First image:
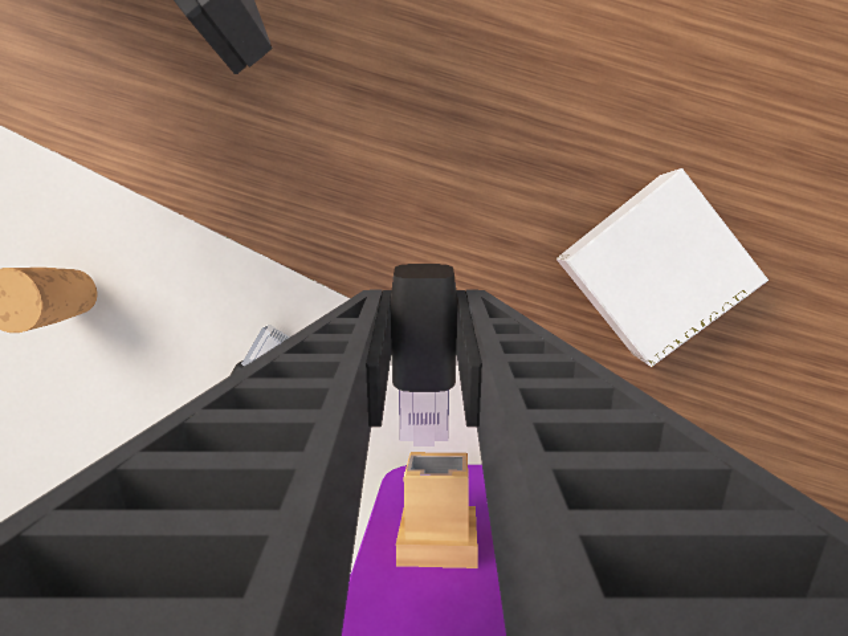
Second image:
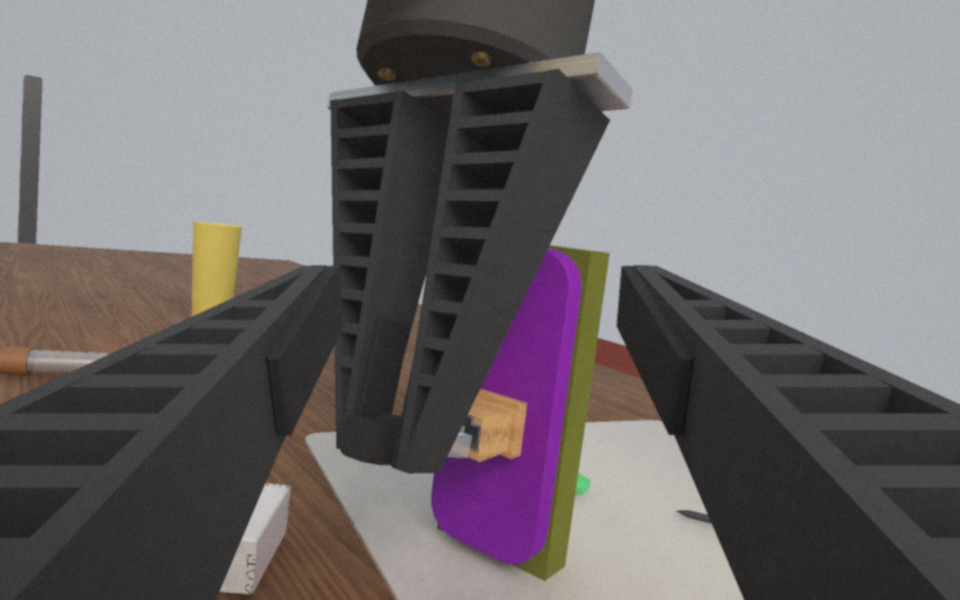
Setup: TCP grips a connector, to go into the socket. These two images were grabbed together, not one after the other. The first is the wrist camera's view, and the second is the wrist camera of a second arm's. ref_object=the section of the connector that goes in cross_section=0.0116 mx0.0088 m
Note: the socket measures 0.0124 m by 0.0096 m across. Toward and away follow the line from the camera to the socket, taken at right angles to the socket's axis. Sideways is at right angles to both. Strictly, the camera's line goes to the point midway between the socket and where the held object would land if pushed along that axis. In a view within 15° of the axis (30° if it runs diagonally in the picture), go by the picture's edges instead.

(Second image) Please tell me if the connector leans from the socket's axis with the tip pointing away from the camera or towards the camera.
away
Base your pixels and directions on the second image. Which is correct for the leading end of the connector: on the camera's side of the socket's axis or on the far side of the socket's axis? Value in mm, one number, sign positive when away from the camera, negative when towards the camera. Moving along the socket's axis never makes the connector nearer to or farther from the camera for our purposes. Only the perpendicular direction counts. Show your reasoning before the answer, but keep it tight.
The second image: tip at (455, 442), socket at (462, 433)
The first image: tip at (423, 434), socket at (437, 463)
Let g be the gap along the axis, d the offset away from the second image's camera, and s the offset downward in the second image
s ≈ 2.0 mm
In the second image it looks 2.7 mm out along the axis: 0.64 g + 0.77 d - 0.01 s = 2.7
In the first image it looks 6.9 mm out along the axis: 0.91 g + 0.18 d + 0.36 s = 6.9
Solving: g = 7.3 mm, d = -2.5 mm
Answer: -2.5
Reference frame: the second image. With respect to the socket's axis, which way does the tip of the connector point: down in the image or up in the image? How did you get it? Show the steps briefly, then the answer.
Tip at (455, 442)
30 mm back along its center line: (388, 439)
If it were straight, that would be at (386, 464)
The difference has a component of 23.4 px up in the image
At about 3.74 px/mm, that's 23.4 / 3.74 = 6.3 mm
Its tail end leans asin(6.3 / 30) = 12° that way, so its tip points down in the image
Answer: down
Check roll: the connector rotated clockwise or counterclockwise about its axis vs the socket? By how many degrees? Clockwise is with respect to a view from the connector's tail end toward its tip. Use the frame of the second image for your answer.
counterclockwise, 4°
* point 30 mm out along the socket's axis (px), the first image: (435, 343)
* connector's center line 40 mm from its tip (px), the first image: (423, 277)
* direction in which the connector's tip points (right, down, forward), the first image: [0.00, 0.93, 0.37]
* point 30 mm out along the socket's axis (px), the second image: (397, 453)
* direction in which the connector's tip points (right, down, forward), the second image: [0.58, 0.20, 0.79]
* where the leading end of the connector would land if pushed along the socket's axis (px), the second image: (470, 437)
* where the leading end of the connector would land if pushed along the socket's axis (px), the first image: (424, 462)
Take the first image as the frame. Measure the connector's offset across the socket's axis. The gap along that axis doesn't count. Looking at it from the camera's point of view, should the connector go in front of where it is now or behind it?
front
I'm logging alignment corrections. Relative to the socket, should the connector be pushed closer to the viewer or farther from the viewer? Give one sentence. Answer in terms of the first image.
It should be pushed closer to the viewer.
